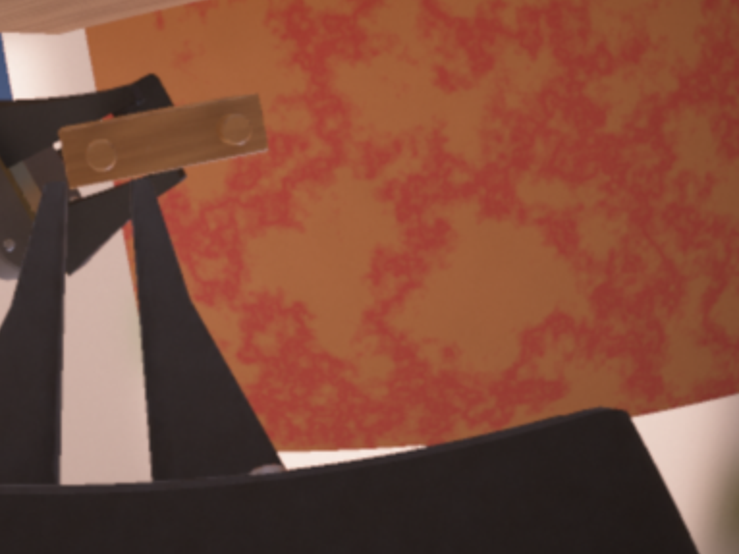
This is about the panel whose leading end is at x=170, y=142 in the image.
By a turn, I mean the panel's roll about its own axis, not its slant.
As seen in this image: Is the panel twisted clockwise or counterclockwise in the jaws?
Clockwise
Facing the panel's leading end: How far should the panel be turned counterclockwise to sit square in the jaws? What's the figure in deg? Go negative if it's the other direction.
19
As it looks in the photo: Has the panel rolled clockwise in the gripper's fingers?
Yes
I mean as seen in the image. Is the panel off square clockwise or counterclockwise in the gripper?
Clockwise
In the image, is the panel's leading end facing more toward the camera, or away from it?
Toward
